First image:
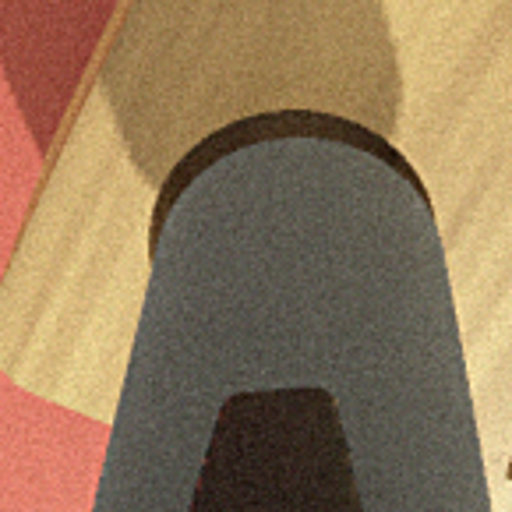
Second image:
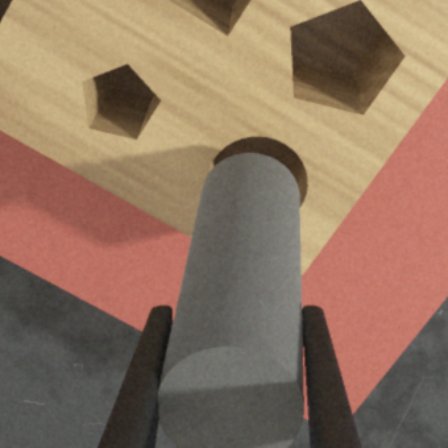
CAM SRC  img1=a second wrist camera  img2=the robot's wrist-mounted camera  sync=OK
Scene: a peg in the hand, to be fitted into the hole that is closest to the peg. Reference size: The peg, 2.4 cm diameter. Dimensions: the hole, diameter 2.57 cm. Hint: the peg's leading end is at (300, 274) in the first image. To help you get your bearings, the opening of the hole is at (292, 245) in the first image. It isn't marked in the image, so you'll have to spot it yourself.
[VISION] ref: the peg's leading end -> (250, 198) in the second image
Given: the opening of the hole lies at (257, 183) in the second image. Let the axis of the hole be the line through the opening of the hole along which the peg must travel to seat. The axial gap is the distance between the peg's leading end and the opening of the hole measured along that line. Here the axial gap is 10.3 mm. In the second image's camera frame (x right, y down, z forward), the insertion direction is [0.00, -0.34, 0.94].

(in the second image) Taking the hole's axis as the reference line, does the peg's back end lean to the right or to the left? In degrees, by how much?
left, 2°
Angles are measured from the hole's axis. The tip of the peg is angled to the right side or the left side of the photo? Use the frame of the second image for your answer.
It is angled to the right side.
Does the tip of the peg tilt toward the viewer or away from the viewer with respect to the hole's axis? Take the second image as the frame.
toward
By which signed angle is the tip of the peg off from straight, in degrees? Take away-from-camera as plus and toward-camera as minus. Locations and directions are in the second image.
-2°
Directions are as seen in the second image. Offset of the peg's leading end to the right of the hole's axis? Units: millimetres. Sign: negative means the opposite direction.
-1.7
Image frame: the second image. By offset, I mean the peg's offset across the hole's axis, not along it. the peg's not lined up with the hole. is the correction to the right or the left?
to the right
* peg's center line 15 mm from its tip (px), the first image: (298, 350)
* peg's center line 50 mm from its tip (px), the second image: (239, 312)
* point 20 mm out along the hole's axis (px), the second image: (257, 217)
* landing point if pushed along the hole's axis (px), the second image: (250, 181)
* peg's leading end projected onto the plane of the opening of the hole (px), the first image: (297, 228)
